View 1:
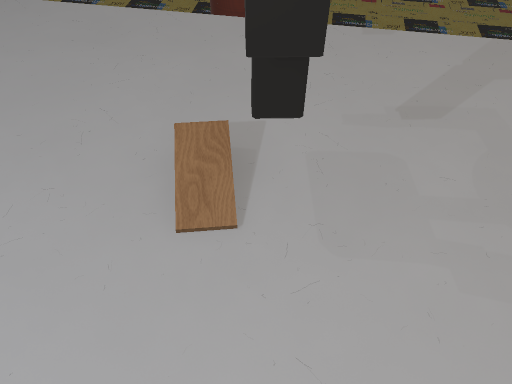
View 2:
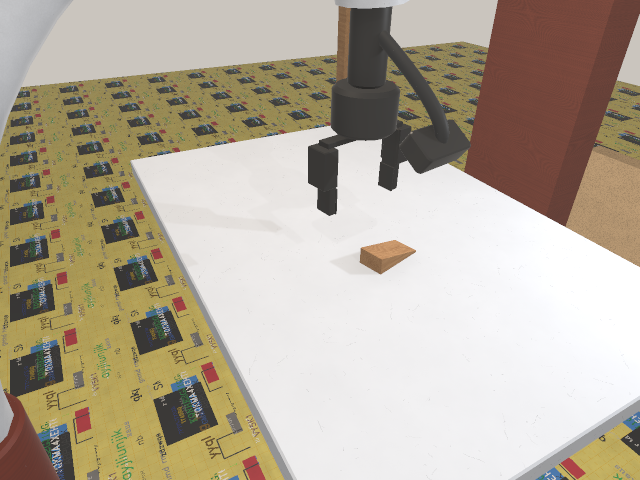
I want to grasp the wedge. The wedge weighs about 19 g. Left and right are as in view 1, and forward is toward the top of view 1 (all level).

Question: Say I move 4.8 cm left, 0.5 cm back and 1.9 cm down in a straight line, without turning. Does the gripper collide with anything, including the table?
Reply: No.
